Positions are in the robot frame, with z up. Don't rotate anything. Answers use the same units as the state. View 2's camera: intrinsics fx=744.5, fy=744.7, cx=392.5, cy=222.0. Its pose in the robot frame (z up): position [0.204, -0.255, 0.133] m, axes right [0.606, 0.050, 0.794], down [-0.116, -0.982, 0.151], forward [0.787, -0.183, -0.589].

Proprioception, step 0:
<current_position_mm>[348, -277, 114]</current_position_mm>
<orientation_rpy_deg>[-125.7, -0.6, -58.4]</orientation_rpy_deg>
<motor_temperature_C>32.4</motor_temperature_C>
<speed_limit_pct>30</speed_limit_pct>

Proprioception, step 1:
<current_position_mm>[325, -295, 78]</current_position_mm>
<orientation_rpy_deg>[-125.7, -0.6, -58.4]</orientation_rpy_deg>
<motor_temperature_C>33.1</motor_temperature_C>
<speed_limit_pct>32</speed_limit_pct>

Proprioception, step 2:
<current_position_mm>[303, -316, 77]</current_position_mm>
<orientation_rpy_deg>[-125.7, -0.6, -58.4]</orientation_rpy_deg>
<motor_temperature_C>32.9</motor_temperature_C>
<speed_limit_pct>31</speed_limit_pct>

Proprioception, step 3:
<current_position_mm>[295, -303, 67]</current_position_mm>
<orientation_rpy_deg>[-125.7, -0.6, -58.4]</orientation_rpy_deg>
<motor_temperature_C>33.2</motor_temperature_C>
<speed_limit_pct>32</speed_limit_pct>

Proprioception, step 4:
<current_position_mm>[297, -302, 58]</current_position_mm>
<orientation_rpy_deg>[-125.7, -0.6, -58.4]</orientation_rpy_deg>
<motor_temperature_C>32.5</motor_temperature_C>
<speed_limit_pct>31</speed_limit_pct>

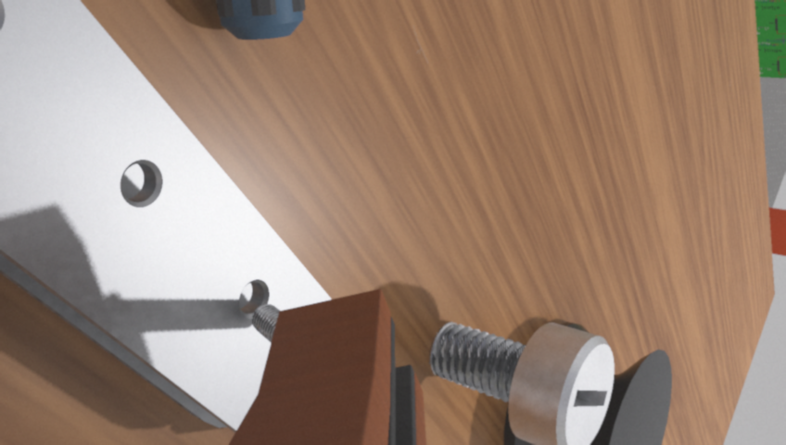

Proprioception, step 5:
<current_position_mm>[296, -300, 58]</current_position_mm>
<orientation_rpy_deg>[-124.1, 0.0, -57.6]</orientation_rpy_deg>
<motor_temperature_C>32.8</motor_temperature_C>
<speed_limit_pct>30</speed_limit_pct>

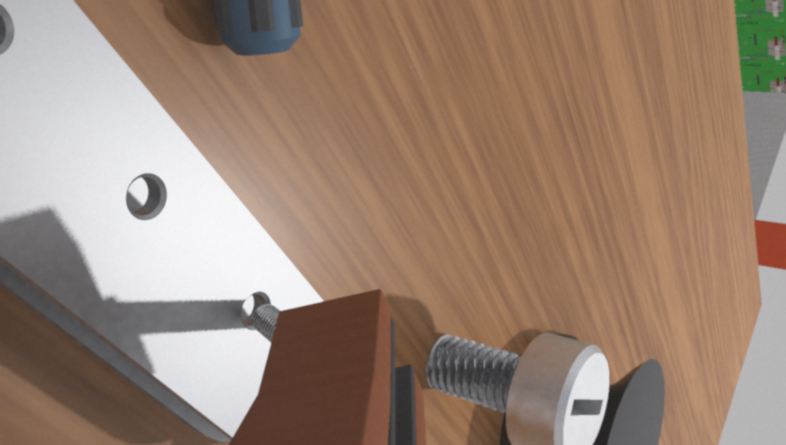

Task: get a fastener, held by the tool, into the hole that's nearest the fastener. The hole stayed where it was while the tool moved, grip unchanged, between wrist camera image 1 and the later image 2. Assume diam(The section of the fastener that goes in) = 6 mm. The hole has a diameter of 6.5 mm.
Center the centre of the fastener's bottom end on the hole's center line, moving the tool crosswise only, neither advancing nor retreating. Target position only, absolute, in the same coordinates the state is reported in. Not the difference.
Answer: [296, -299, 58]

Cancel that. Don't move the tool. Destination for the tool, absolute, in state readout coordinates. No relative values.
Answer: [296, -300, 58]

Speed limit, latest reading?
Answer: 30%

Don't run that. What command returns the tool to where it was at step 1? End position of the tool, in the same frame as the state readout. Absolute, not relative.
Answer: [325, -295, 78]
